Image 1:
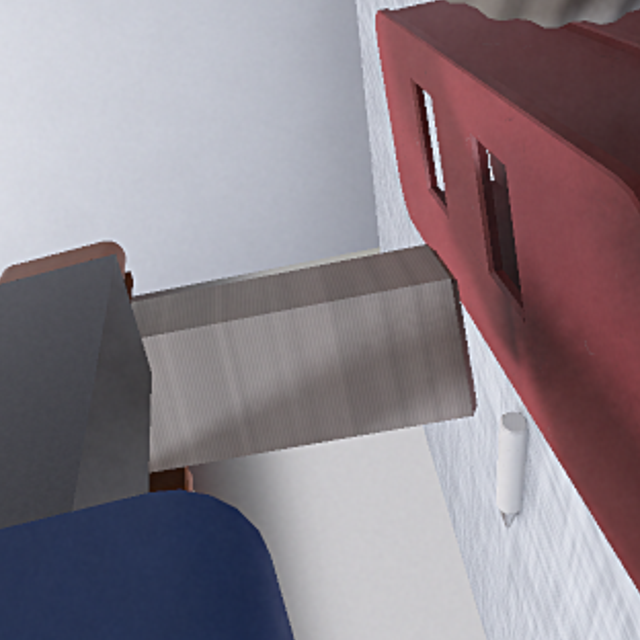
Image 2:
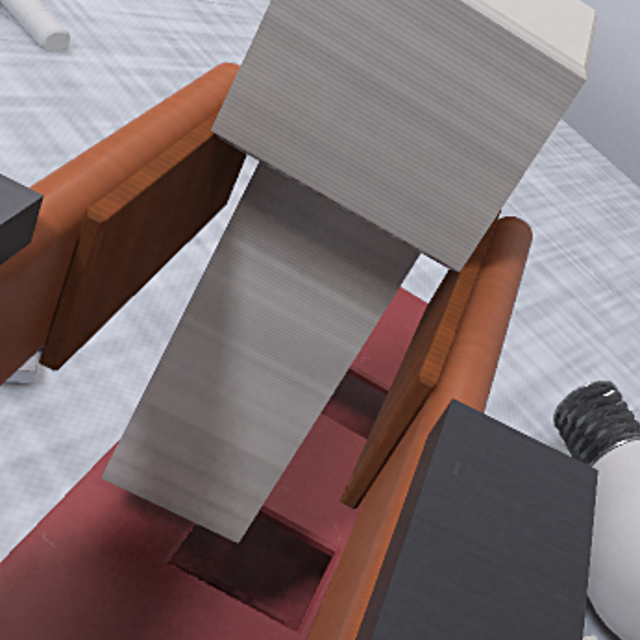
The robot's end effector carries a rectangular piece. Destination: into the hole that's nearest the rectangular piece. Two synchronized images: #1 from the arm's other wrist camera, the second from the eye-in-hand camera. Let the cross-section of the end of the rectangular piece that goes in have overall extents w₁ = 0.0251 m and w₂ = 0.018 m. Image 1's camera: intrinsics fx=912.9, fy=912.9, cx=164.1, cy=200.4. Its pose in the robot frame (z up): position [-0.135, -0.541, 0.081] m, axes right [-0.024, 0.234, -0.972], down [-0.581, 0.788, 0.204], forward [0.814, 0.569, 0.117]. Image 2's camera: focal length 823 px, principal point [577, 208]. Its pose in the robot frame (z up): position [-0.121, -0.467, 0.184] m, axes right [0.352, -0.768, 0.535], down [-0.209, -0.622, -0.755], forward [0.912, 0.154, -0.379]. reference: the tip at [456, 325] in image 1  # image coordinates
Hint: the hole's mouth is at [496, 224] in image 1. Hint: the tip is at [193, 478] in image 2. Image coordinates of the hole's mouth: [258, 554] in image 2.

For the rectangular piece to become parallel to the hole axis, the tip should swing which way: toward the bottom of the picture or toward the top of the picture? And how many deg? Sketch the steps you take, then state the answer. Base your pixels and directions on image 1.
Tip at [456, 325]
50 mm back along its center line: [176, 377]
If it were straight, that would be at [176, 377]
The difference has a component of 0.0 px toward the top of the picture
At about 5.64 px/mm, that's 0.0 / 5.64 = 0.0 mm
Its rear end leans asin(0.0 / 50) = 0° that way
Answer: 0°

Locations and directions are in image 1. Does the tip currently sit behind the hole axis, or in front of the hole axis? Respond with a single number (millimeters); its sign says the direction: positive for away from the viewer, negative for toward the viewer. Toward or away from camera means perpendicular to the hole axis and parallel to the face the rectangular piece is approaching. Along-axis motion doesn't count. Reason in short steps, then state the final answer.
Image 1: tip at [456, 325], hole at [496, 224]
Image 2: tip at [193, 478], hole at [258, 554]
Let g be the gap along the axis, d the offset away from image 1's camera, and s the offset downward in image 1
s ≈ 15.4 mm
In image 1 it looks 10.2 mm out along the axis: 0.98 g + 0.22 d - 0.01 s = 10.2
In image 2 it looks 5.3 mm out along the axis: 0.62 g + 0.69 d - 0.37 s = 5.3
Solving: g = 8.8 mm, d = 8.1 mm
Answer: +8.1
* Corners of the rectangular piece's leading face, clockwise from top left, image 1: [435, 251], [457, 281], [477, 405], [454, 364]
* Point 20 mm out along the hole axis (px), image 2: [302, 487]
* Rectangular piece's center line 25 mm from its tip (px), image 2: [246, 384]
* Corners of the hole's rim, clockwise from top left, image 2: [222, 486], [337, 549], [298, 628], [169, 559]
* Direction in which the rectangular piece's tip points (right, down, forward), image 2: [-0.54, 0.75, 0.38]
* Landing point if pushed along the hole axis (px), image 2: [176, 508]
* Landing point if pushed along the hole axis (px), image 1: [508, 316]
